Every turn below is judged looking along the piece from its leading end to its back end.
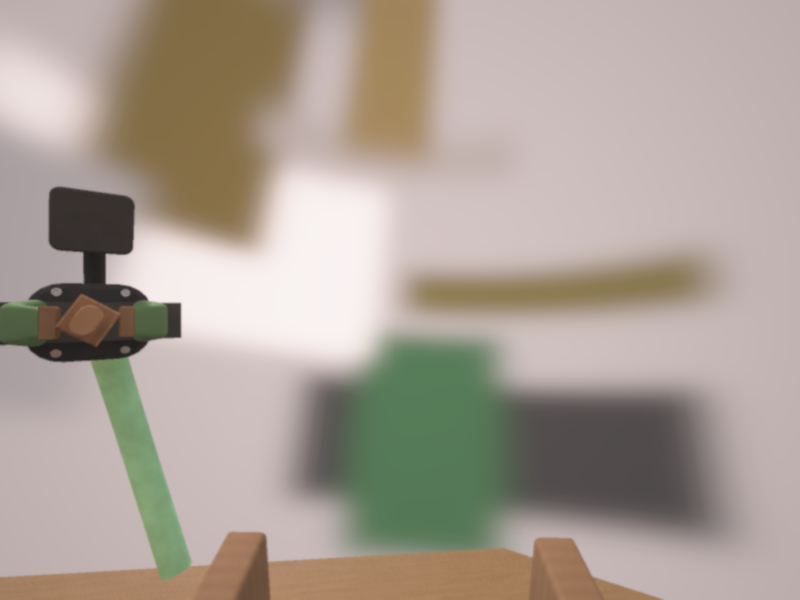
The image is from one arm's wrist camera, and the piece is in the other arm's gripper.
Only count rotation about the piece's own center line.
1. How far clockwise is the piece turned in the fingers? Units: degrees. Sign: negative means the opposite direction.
32
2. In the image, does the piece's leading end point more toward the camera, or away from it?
Toward
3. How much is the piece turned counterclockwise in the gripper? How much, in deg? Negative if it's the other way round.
-32
